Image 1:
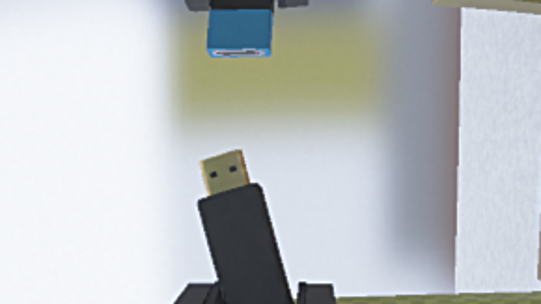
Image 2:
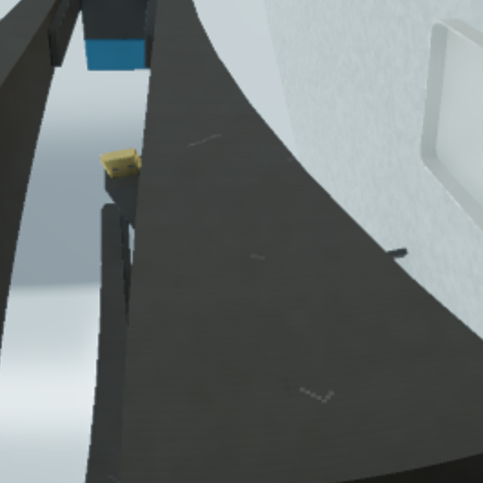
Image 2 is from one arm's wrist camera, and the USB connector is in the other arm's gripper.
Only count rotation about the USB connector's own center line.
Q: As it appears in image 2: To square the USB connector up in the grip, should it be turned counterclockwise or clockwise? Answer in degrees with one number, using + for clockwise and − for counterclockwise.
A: 0
